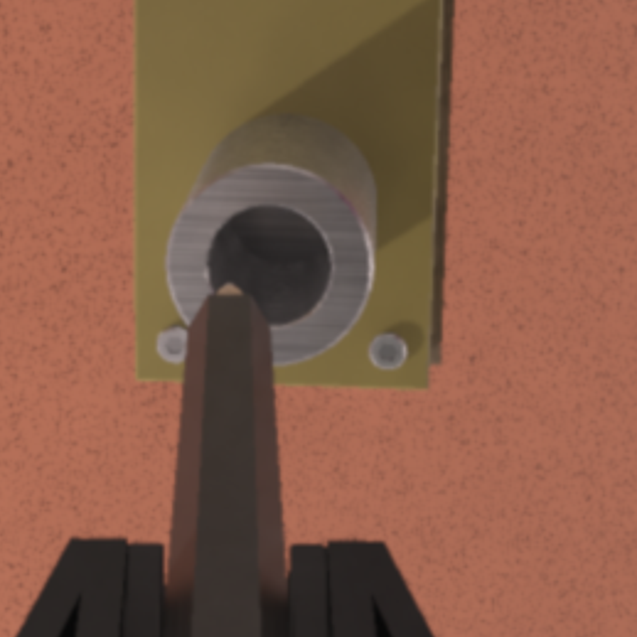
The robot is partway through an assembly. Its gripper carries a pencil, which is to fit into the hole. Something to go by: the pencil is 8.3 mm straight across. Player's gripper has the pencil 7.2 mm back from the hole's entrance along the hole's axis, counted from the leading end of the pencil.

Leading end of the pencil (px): [229, 287]
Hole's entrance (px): [269, 266]
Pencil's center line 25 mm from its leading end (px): [228, 352]
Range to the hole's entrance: 22.0 cm
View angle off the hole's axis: 14°
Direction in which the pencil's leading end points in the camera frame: [0.00, -0.25, 0.97]
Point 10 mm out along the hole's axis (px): [263, 288]
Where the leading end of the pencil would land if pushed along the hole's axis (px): [234, 271]
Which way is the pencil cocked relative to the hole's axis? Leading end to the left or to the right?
Left
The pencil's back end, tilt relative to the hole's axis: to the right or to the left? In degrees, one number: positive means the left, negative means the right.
-5
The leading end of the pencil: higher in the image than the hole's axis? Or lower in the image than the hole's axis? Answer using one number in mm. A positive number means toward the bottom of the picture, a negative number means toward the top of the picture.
0.6
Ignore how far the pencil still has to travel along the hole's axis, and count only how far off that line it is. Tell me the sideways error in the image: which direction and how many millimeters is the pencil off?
Left, 3.8 mm
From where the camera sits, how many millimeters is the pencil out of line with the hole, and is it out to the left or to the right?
3.8 mm, to the left
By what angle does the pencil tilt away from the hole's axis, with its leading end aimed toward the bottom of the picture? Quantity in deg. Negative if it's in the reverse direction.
0
